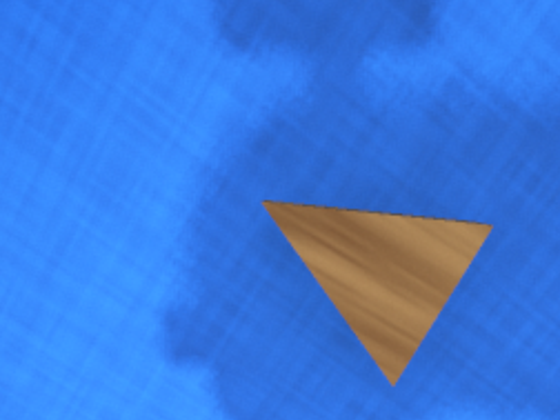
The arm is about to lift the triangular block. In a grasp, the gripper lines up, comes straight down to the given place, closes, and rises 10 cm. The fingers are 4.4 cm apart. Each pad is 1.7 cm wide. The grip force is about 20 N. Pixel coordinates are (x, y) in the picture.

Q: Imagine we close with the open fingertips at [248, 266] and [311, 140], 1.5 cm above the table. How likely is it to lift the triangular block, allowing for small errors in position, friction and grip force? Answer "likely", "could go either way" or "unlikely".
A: likely
